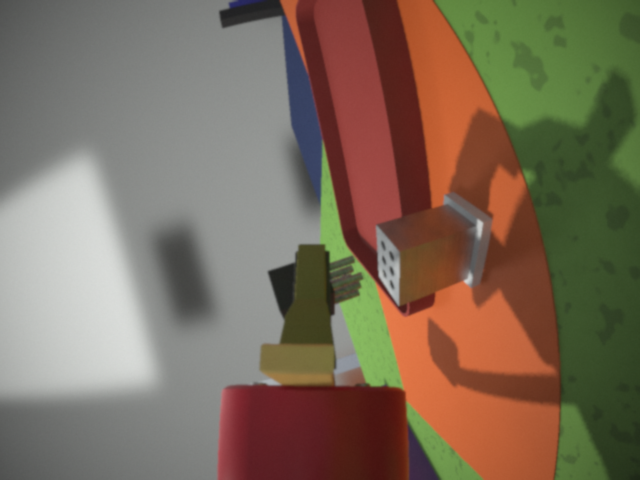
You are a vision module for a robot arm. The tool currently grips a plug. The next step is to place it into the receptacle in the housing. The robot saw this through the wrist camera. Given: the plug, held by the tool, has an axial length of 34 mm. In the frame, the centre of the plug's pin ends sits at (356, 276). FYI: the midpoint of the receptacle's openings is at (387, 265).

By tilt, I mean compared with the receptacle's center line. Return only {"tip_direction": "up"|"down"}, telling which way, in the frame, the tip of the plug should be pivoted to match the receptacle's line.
{"tip_direction": "down"}
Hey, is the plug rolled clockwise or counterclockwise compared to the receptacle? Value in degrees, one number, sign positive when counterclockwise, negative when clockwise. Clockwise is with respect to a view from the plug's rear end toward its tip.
-23
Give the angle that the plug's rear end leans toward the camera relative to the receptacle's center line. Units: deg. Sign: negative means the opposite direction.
1
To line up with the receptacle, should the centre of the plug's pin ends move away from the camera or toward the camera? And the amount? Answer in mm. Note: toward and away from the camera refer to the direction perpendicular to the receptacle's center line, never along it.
1.4 mm away
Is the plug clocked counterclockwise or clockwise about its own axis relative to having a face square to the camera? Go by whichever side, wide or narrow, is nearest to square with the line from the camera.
counterclockwise
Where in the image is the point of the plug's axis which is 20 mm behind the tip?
(310, 292)
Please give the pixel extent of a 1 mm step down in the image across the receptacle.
2.3
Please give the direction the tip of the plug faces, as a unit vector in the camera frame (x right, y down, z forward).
[0.94, -0.30, 0.15]
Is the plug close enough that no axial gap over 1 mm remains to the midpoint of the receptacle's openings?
no
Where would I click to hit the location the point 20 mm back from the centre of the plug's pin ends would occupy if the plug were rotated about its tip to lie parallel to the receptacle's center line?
(310, 290)
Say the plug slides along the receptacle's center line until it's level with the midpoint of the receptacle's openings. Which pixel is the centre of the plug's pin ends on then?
(388, 265)
